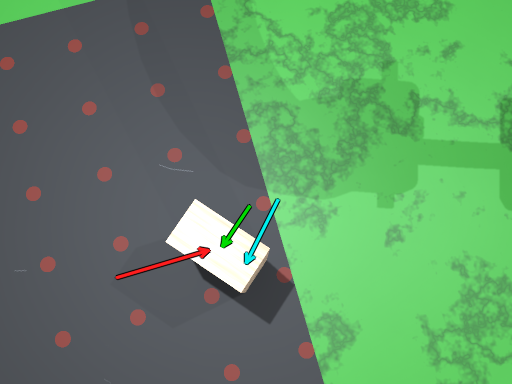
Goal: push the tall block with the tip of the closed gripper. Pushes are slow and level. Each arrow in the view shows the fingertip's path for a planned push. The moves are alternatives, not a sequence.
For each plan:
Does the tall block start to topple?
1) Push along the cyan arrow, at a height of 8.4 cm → Yes
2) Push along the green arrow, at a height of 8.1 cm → Yes
